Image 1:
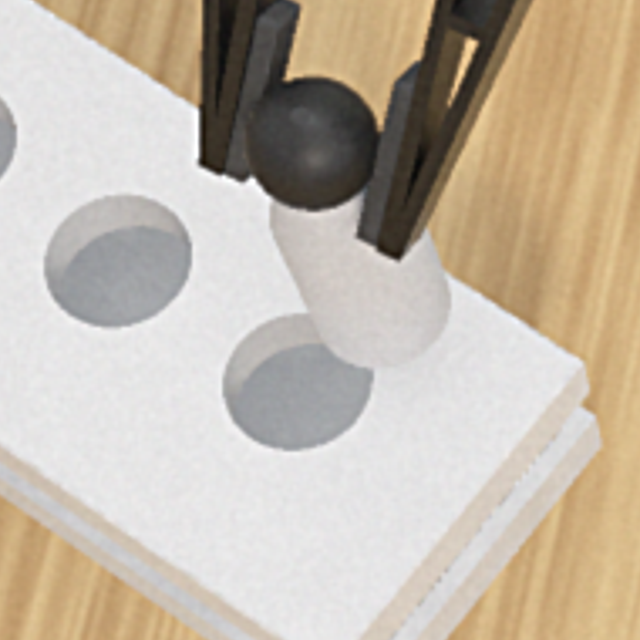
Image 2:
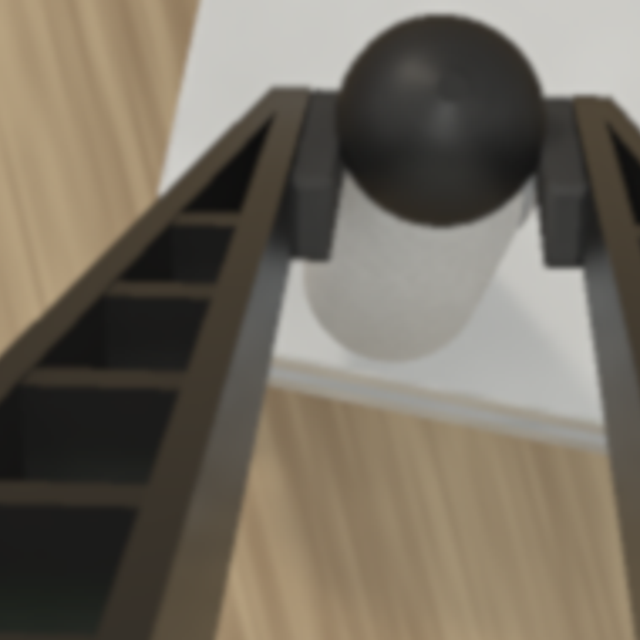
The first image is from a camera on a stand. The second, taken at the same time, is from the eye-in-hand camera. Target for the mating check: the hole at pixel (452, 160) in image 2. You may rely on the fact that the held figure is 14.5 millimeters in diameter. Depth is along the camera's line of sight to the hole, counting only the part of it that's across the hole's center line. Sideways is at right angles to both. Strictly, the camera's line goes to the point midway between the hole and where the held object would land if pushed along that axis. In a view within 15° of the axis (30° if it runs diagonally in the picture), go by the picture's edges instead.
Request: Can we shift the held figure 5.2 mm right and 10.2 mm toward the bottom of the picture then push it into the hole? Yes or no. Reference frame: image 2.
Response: No. That move goes the wrong way. Swing the held figure's top 4° toward the bottom of the picture, pivoting on its bottom. Move the held figure 5.2 mm right and 10.2 mm toward the top of the picture. Then guide it straight in.
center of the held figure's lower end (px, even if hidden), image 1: (382, 305)
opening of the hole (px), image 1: (297, 381)
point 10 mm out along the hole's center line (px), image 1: (282, 341)
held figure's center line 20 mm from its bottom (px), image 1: (350, 231)
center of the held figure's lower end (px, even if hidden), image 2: (392, 275)
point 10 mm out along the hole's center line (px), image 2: (466, 133)
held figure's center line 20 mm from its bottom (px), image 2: (412, 211)
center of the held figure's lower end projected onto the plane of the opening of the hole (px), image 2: (389, 281)
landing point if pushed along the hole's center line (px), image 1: (387, 319)
